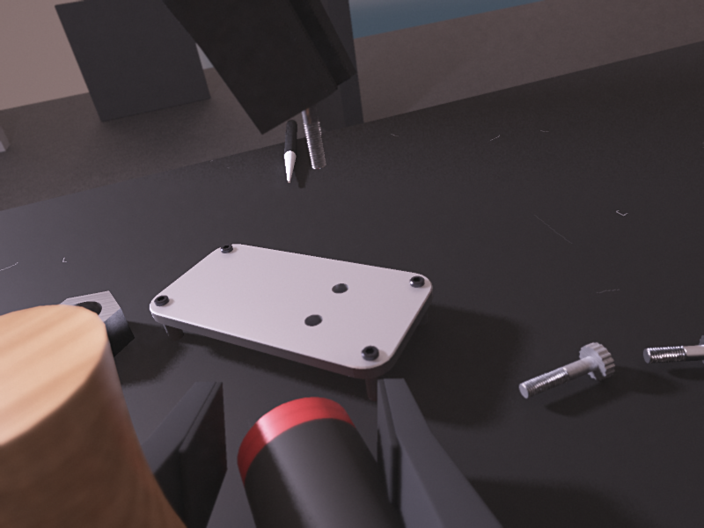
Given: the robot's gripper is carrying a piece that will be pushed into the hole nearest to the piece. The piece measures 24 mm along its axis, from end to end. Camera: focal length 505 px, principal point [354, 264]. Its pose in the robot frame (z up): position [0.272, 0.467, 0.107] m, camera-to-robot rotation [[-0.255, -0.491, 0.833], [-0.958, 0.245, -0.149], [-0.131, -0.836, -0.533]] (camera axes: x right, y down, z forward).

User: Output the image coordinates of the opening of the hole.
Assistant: [340, 288]
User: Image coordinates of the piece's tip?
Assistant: [319, 166]
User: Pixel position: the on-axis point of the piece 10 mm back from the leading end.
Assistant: [312, 131]
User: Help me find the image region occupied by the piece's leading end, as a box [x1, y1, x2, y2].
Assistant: [312, 163, 326, 169]
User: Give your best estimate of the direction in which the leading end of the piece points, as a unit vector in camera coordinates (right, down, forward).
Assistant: [0.13, 0.84, 0.53]
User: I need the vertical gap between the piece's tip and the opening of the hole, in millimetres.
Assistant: 41.0
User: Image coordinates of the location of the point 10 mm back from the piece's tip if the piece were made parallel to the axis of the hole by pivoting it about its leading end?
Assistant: [312, 131]
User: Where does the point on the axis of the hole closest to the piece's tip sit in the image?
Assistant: [318, 167]
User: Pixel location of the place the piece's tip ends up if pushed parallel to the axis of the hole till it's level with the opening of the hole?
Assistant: [340, 287]
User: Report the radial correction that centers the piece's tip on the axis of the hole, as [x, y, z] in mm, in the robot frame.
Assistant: [-0.7, 0.4, 0.0]
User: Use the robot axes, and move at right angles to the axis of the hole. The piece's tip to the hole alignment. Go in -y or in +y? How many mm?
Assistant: 0.4 mm +y
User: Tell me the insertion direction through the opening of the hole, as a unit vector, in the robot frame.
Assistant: [0.00, 0.00, -1.00]
